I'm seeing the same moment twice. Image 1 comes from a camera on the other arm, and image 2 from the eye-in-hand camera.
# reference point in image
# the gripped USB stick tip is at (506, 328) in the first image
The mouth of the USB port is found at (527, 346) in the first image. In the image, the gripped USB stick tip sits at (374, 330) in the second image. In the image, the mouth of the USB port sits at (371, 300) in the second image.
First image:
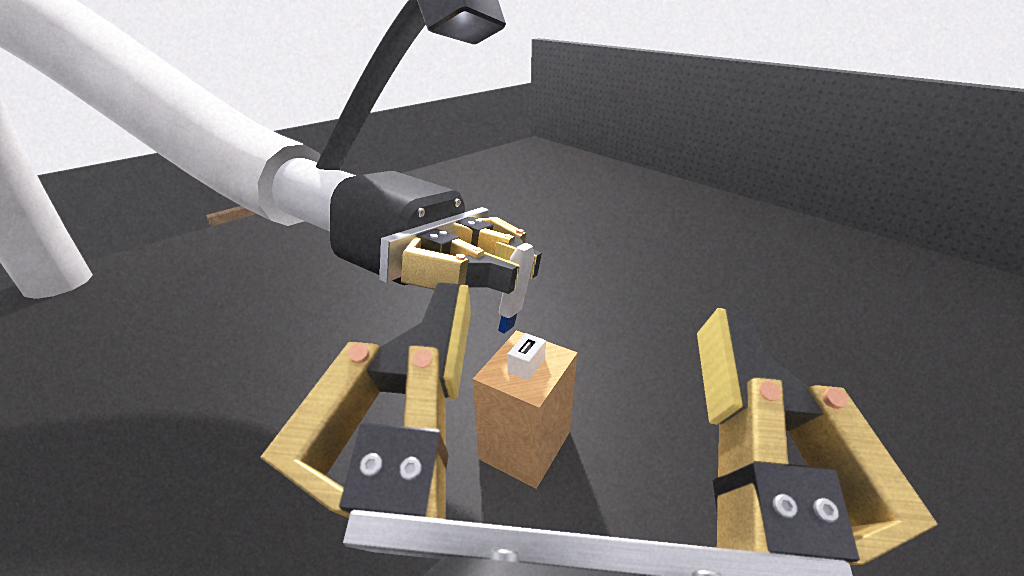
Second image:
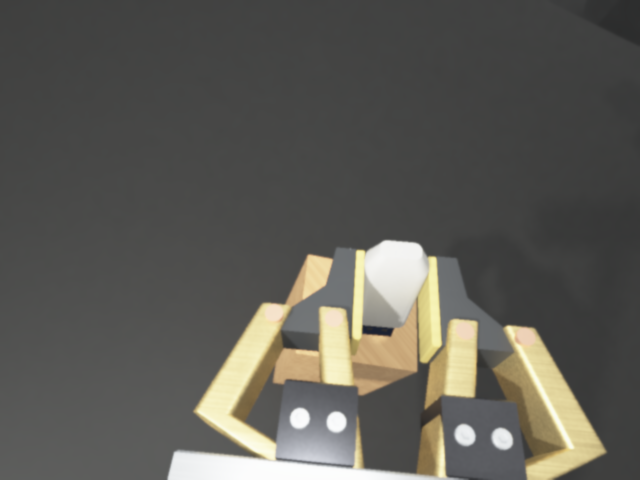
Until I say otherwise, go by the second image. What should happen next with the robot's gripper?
Swing the gripped USB stick's top 11° right and 8° toward the bottom of the picture, pivoting on its tip. Move the gripped USB stick 2.1 mm right and 14.2 mm toward the top of the picture. Then guide it straight in.
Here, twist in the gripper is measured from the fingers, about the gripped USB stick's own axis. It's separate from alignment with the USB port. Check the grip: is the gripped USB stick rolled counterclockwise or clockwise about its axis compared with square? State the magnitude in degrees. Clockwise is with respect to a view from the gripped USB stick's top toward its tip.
0°
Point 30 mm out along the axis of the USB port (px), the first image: (527, 304)
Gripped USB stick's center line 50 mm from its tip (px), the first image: (523, 251)
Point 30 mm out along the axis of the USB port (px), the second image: (400, 271)
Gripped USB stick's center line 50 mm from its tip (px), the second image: (399, 255)
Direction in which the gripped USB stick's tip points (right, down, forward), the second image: [-0.03, 0.57, 0.82]
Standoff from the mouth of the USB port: 7.2 mm
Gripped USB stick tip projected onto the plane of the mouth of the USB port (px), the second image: (368, 334)
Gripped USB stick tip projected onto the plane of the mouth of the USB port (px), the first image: (506, 338)
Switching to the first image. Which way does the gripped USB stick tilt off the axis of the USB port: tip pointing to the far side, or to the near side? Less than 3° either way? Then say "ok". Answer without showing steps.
Near side
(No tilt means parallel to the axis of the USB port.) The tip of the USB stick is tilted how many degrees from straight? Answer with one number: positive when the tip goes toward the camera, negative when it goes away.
+7°
